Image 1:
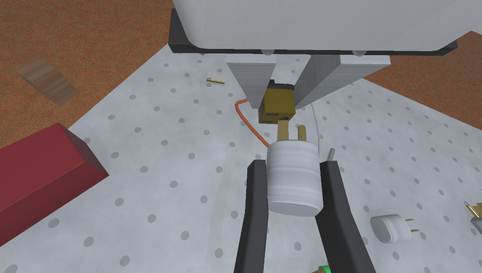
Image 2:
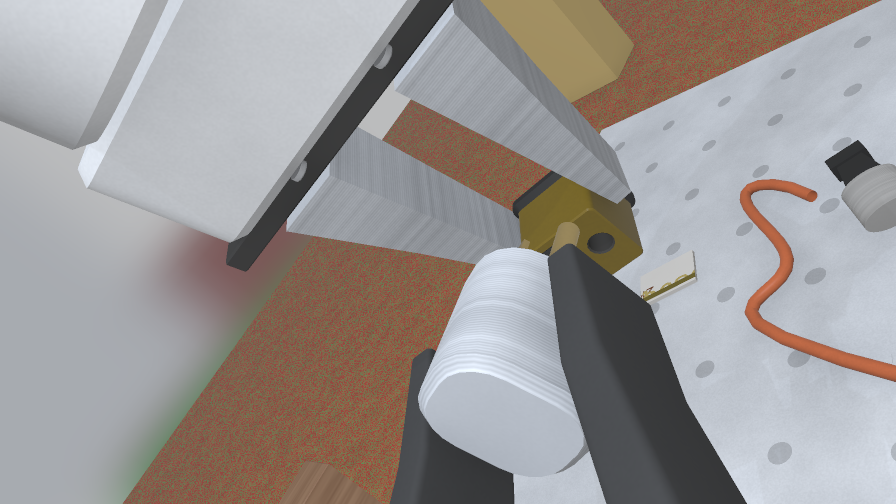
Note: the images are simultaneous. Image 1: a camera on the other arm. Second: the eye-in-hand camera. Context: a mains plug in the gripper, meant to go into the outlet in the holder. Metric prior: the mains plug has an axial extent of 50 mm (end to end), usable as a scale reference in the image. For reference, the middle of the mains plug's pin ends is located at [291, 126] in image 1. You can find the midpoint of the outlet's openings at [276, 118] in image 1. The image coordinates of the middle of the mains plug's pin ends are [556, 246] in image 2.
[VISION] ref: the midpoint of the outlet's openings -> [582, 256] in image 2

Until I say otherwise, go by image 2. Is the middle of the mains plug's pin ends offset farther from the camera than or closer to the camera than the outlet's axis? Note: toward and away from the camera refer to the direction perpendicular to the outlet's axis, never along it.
Closer
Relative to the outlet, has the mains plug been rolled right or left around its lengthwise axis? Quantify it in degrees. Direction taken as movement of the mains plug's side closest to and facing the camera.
Left, 20.4°
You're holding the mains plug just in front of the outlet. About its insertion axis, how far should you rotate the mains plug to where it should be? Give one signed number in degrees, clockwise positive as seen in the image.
+20.4°
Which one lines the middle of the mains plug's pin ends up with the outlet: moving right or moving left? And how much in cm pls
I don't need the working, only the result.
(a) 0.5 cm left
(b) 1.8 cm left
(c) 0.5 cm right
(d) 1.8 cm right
c
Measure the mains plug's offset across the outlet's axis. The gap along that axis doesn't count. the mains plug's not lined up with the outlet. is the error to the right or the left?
to the left
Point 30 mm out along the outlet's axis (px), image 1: [279, 158]
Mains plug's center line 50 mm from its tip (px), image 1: [291, 209]
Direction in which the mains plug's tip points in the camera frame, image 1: [0.16, -0.82, 0.54]
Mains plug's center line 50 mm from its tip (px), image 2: [502, 426]
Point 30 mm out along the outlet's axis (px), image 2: [598, 347]
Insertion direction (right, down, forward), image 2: [0.02, -0.65, 0.76]
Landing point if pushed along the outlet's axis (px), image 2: [551, 211]
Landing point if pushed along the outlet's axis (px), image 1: [289, 108]
